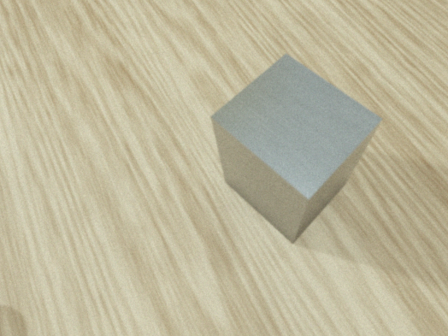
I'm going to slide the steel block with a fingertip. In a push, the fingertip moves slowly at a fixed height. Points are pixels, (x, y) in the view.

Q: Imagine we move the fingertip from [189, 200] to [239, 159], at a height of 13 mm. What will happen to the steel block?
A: It slides, and turns clockwise by about 20° (seen from above).
